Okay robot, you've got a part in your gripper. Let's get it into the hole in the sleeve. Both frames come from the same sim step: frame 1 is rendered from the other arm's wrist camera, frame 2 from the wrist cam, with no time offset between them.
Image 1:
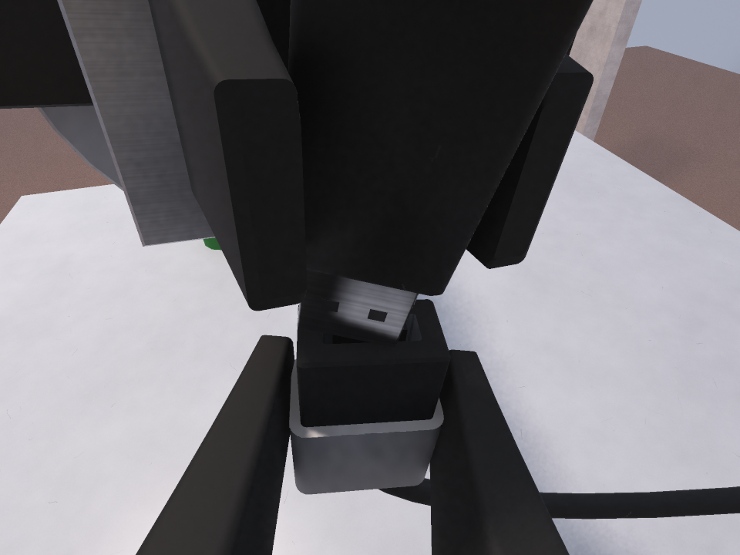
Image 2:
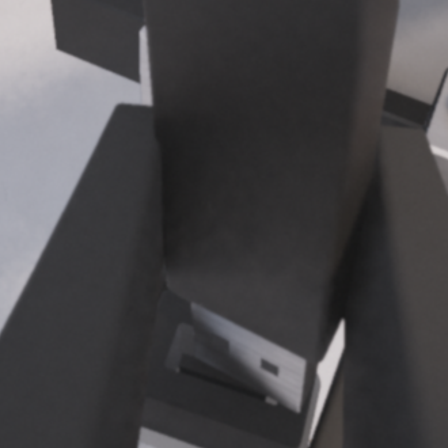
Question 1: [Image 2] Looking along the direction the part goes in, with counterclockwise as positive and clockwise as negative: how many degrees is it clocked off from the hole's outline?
-12°
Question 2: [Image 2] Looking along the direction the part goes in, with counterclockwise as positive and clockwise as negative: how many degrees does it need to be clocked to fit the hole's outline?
12°
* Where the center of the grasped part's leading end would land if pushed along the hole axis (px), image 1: (348, 329)
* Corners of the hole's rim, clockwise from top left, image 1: (321, 316), (415, 313), (422, 340), (322, 344)
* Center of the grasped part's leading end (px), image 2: (254, 365)
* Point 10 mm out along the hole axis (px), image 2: (231, 326)
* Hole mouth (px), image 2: (227, 362)
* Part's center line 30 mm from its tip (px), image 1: (413, 77)
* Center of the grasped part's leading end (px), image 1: (349, 323)
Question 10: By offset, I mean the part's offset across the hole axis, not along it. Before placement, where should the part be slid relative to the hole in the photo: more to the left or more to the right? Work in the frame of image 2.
It should be slid more to the left.
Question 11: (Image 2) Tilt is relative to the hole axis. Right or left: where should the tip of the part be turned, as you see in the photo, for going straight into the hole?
left
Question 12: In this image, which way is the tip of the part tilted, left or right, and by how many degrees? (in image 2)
Right, 4 degrees
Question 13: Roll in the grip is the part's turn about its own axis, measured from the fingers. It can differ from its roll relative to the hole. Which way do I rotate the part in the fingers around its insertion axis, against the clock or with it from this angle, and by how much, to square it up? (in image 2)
Against the clock, 25°
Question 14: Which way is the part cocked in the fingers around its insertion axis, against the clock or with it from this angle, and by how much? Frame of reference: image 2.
With the clock, 25°
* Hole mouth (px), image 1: (371, 328)
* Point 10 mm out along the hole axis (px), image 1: (377, 265)
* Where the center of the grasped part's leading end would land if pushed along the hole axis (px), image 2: (254, 369)
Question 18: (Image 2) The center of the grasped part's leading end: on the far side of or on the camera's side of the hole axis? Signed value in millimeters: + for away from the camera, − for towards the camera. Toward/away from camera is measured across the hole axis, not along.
-0.2
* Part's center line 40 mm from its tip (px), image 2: (266, 62)
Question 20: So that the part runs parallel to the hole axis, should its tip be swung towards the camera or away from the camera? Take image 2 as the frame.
Away
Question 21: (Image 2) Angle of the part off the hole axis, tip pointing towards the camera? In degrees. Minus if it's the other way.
11
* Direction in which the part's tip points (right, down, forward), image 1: [-0.18, 0.64, 0.74]
